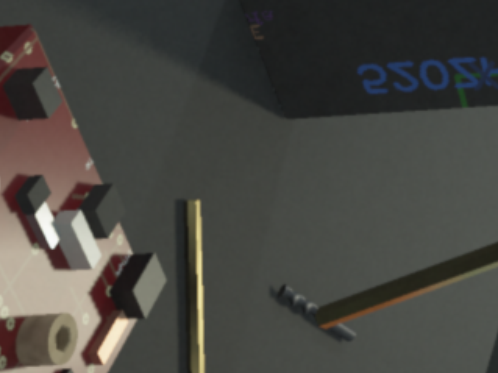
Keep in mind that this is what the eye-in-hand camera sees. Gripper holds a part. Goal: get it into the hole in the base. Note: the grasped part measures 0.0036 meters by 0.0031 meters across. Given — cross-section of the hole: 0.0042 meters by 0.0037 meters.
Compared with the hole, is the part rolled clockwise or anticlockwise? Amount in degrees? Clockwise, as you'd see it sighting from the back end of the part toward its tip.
Unclear from this view: somewhere between 12° clockwise and 17° anticlockwise. I'd look again from closer, or from another side.

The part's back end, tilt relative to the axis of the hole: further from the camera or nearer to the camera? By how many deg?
14° nearer

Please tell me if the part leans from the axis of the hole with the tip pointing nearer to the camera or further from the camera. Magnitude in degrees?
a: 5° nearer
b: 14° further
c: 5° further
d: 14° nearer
b

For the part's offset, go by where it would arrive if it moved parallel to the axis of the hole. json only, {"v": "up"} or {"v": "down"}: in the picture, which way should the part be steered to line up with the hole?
{"v": "down"}

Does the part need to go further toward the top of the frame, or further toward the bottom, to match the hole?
Further toward the bottom

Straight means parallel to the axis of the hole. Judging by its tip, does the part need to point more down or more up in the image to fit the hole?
up

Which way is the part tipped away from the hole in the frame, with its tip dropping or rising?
dropping

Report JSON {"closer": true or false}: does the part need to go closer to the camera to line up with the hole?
{"closer": false}

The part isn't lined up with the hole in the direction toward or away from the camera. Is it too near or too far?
Too near
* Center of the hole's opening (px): (63, 338)
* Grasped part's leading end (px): (320, 318)
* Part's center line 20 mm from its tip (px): (430, 278)
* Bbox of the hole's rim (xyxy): [56, 326, 70, 351]
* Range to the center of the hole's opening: 21.9 cm
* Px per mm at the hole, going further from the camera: 3.6
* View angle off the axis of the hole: 59°
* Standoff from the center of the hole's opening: 44.3 mm
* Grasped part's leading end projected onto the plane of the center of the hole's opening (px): (49, 334)
